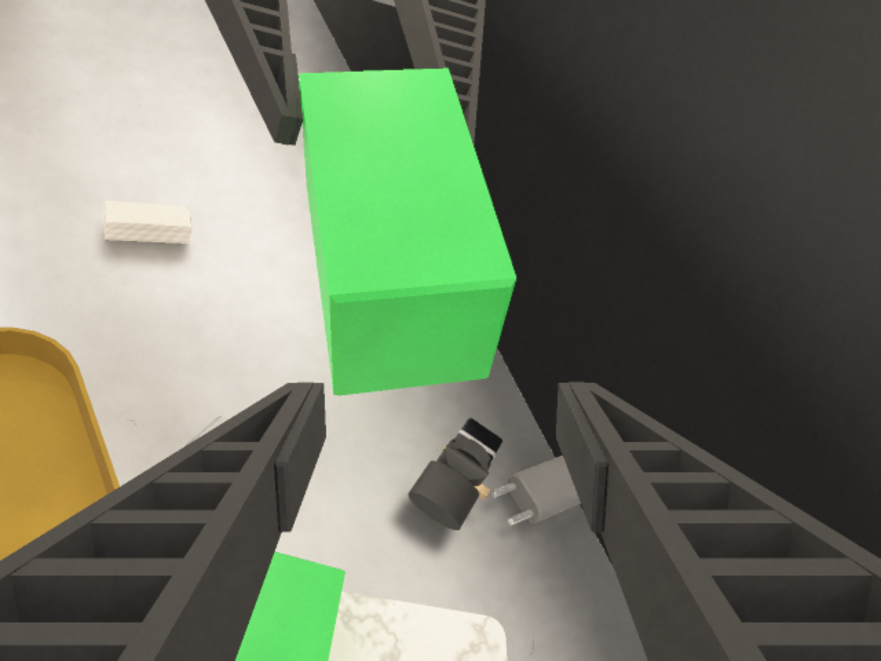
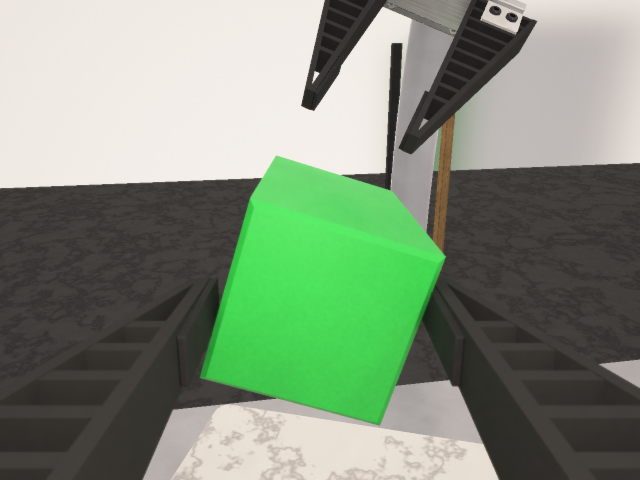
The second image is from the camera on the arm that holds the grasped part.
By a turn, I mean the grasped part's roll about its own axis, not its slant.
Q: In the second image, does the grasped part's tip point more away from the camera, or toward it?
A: away
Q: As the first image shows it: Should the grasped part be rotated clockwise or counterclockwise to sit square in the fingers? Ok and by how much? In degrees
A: clockwise, 17°
